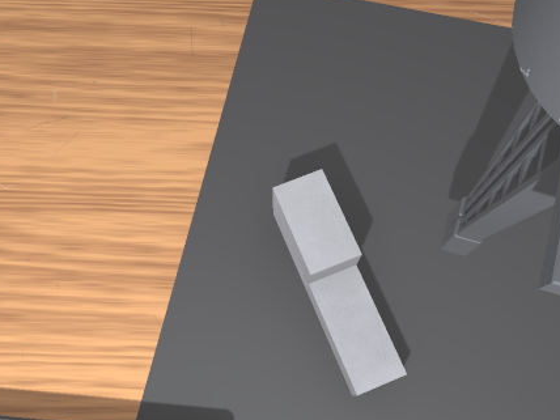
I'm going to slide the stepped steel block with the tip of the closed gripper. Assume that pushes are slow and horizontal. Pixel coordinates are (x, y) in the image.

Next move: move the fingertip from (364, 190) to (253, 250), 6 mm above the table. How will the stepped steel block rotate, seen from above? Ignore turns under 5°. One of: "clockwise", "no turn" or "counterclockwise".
counterclockwise
